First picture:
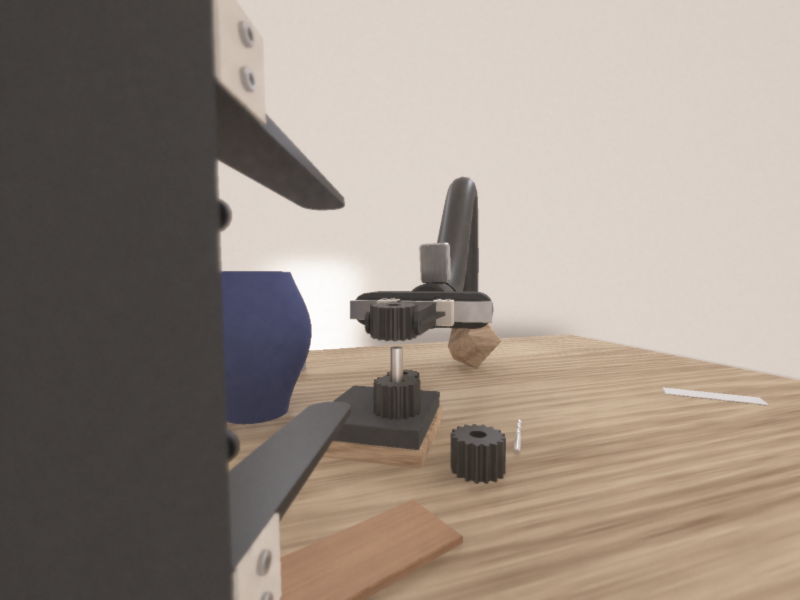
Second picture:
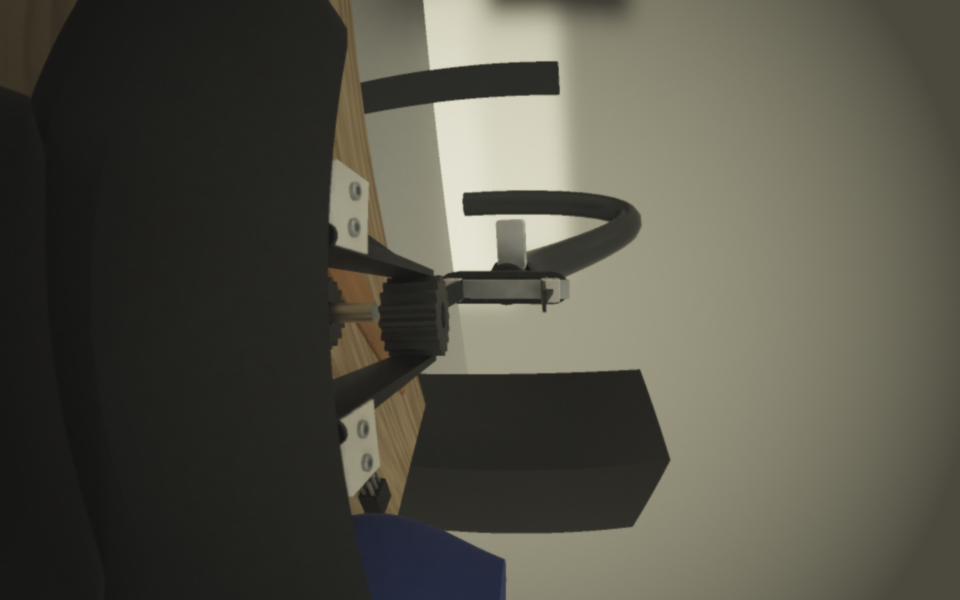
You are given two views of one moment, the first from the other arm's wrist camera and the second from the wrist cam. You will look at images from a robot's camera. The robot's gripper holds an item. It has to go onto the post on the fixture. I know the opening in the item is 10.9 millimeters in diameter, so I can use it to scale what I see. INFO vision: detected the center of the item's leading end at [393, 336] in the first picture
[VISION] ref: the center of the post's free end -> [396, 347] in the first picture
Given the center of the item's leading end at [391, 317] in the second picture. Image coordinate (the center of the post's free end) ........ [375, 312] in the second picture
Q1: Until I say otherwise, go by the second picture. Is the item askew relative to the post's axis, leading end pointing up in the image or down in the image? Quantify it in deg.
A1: Down, 1°
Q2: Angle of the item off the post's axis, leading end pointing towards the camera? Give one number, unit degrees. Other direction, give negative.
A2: +3
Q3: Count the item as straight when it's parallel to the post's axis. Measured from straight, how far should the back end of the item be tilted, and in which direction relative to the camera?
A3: 3°, toward the camera
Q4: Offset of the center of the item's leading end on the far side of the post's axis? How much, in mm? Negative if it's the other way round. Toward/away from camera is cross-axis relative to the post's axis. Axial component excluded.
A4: -1.1
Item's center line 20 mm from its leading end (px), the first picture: [393, 308]
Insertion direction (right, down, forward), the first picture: [0.00, 1.00, 0.06]
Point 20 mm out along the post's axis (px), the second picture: [419, 311]
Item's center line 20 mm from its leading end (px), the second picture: [437, 315]
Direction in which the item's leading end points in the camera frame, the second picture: [-1.00, 0.04, 0.06]
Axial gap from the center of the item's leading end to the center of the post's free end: 7.8 mm
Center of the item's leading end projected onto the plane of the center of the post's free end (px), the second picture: [374, 317]
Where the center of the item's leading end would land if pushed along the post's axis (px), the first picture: [393, 347]
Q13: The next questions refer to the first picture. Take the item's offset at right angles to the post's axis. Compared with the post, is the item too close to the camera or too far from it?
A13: Too far
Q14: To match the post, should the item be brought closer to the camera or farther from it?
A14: Closer
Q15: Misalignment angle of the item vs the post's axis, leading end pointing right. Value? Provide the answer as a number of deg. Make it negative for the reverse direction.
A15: 0
